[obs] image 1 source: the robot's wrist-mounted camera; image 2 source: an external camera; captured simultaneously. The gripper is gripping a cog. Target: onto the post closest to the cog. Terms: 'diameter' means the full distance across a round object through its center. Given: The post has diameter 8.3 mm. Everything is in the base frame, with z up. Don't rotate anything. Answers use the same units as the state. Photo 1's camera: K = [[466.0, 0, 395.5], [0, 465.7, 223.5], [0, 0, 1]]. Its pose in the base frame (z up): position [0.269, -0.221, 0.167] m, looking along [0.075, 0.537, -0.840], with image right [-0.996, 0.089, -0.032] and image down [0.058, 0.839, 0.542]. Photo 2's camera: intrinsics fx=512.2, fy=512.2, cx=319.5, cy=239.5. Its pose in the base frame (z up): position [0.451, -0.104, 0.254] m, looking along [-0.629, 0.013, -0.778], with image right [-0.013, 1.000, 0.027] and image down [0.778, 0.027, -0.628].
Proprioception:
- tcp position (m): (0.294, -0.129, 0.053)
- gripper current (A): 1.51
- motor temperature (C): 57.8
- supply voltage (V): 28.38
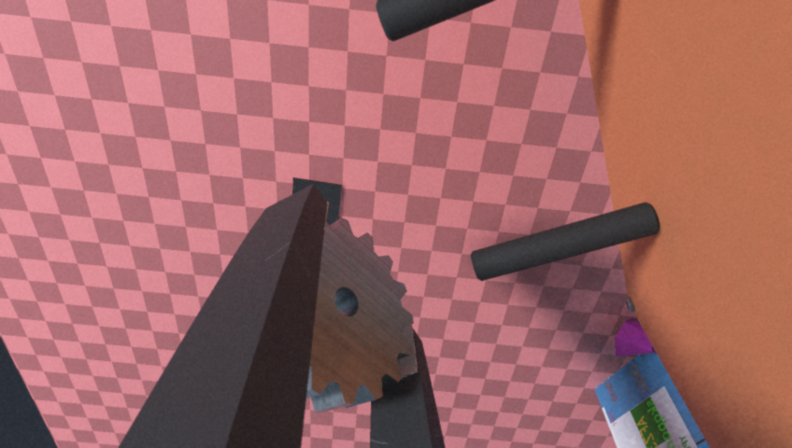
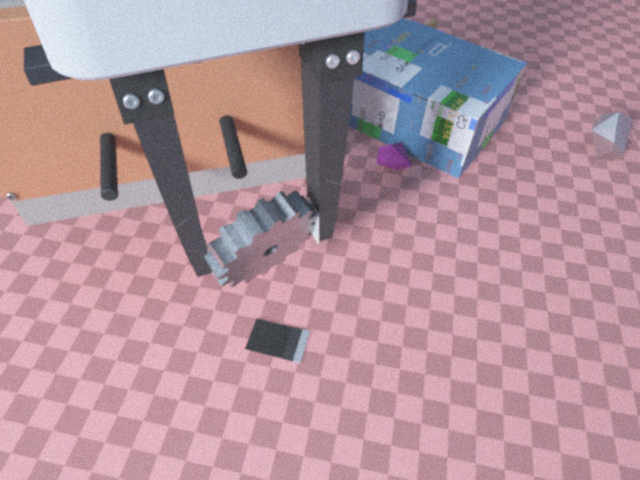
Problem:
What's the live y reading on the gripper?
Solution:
-0.129 m
